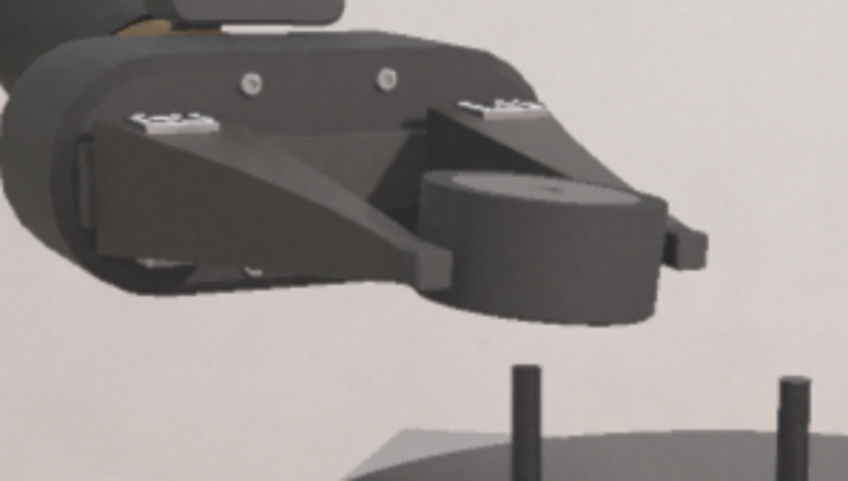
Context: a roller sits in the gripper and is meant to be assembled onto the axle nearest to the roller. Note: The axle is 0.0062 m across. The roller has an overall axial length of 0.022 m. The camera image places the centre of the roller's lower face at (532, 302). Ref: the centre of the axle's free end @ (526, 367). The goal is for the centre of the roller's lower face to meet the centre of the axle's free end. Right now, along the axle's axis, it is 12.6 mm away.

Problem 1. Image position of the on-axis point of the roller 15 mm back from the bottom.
(541, 225)

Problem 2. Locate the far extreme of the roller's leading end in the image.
(532, 283)

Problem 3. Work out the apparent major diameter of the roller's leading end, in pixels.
244

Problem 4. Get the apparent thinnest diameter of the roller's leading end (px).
40

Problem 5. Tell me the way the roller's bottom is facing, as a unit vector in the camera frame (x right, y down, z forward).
[-0.11, 0.97, 0.23]

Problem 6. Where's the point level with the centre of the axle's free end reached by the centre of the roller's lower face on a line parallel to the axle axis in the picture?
(532, 366)

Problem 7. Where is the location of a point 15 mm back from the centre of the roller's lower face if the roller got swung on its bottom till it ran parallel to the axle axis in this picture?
(533, 224)

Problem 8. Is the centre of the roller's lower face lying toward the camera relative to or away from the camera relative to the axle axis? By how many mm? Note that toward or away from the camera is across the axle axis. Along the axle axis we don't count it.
Unclear from this view: somewhere between 1.0 mm toward and 11.0 mm away. A closer look or another angle would help.

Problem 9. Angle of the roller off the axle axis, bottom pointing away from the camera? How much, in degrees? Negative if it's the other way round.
0

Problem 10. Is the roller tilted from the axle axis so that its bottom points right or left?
Left

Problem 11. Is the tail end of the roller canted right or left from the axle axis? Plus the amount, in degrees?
6° right
